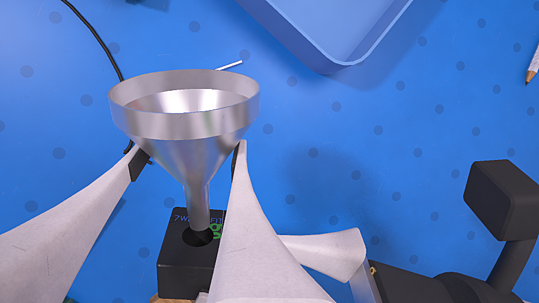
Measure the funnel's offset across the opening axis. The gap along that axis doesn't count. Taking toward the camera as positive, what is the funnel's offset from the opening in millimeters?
-4.4 mm
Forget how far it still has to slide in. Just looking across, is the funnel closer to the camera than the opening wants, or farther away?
farther away
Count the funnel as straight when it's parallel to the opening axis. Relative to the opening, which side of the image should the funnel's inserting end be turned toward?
Left
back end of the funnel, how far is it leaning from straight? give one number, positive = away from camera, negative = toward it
+4°
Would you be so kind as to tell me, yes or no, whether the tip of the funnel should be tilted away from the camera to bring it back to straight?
Yes
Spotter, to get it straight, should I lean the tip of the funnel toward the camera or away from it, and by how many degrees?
Away from the camera, 4°
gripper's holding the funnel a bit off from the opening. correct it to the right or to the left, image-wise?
to the left
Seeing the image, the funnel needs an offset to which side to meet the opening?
The left
